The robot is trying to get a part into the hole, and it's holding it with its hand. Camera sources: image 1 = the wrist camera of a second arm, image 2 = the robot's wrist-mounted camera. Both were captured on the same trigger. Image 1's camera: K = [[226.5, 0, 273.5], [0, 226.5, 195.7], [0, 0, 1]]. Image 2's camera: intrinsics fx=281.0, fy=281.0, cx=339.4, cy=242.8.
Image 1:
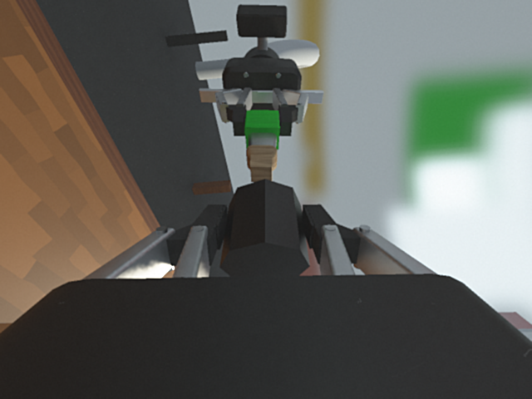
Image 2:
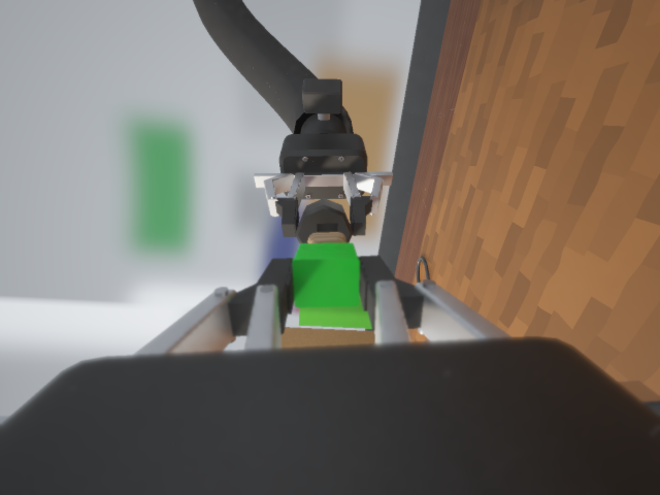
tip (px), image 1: (261, 174)
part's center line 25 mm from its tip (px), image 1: (262, 152)
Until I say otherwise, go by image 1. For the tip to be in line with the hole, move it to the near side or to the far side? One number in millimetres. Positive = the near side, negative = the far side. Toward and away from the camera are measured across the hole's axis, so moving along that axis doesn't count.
0.0
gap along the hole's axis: 25.6 mm
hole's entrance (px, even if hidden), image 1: (260, 202)
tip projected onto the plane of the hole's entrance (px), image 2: (327, 233)
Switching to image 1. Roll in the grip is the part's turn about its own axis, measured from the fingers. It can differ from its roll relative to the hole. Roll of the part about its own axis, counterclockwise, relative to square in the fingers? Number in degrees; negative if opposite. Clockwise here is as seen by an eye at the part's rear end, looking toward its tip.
-1
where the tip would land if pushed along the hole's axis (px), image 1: (260, 202)
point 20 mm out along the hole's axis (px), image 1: (261, 180)
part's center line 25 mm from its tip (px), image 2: (327, 253)
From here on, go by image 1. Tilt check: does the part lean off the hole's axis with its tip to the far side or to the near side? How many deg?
2° to the far side
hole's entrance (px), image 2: (327, 233)
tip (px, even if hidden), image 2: (327, 243)
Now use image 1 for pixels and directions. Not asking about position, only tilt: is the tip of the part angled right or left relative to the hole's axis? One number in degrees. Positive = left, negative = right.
0
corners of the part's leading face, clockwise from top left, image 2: (316, 232), (338, 232), (338, 253), (317, 253)
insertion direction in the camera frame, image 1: [0.03, 0.72, -0.69]
